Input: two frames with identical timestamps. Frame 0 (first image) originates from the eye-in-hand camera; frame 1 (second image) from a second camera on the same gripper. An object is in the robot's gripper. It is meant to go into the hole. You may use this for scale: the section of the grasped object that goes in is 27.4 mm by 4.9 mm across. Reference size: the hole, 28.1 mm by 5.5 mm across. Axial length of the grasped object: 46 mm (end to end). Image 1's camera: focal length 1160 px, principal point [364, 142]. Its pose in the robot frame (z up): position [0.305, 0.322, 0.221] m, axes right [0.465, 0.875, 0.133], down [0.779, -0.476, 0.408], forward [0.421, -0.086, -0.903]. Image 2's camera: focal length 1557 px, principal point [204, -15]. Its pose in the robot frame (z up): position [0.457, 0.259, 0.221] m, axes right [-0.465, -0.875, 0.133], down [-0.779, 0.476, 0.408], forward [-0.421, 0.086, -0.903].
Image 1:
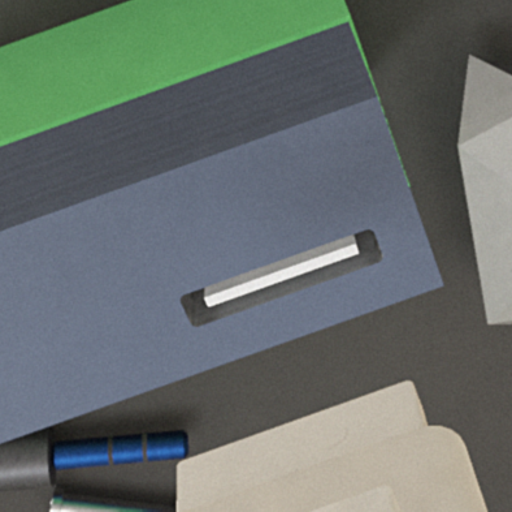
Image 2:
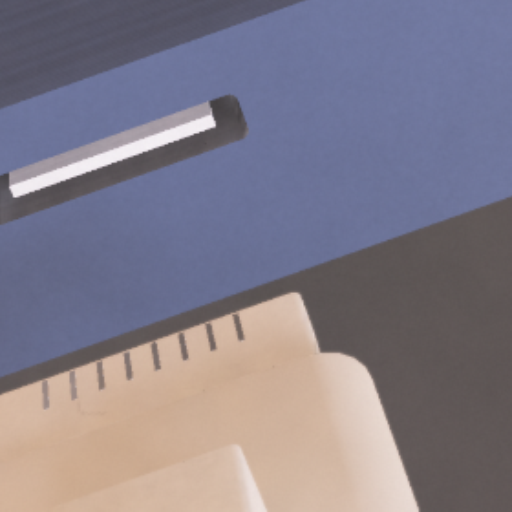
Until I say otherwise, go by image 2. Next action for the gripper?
It's lined up and straight, so slide it straight in.
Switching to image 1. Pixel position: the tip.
[300, 436]
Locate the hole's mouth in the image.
[282, 278]
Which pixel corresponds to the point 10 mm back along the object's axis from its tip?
[309, 498]
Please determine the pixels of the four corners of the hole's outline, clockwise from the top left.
[177, 296], [372, 227], [384, 260], [192, 328]
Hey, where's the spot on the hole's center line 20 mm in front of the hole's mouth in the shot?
[293, 363]
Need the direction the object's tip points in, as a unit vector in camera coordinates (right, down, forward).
[-0.14, -0.40, 0.90]
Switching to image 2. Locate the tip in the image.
[149, 366]
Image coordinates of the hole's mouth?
[113, 160]
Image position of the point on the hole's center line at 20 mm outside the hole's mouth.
[131, 273]
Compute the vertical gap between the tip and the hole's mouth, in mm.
33.5 mm
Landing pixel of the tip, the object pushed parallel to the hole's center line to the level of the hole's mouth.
[115, 158]
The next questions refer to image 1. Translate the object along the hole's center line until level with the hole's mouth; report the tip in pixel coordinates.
[280, 279]
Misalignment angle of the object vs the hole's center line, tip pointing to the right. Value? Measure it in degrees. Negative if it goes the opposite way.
0
